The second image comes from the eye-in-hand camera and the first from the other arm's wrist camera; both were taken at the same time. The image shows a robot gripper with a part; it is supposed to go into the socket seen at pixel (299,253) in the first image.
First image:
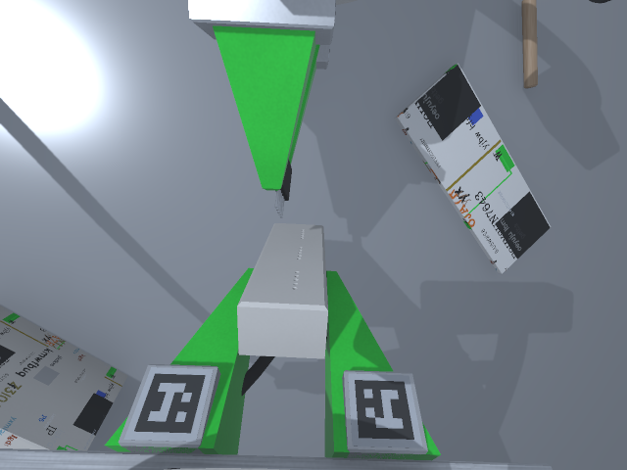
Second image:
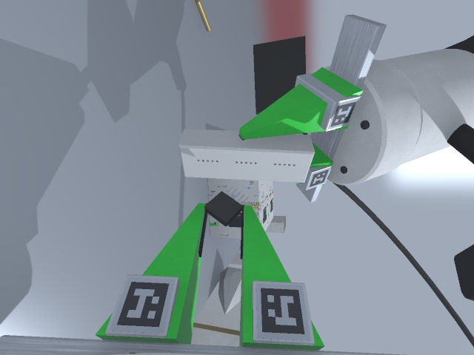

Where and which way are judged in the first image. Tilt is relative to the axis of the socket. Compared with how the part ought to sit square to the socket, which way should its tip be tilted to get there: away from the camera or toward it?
Away from the camera
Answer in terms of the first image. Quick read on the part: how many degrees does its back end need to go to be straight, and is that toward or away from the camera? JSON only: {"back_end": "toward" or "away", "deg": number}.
{"back_end": "toward", "deg": 34.7}
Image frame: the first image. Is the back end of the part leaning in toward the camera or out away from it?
away
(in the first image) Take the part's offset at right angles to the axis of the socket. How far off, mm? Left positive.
7.8 mm
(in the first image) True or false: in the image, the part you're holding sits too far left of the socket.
True
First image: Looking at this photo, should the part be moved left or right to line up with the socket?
It should be moved right.
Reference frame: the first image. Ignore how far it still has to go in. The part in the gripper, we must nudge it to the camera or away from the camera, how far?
To the camera, 2.8 mm.
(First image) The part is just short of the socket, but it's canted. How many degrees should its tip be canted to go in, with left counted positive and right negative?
-4.5°
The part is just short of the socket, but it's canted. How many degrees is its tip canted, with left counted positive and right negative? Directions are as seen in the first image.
+4.5°
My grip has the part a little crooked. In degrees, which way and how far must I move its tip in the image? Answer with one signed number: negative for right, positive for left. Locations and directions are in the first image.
-4.5°
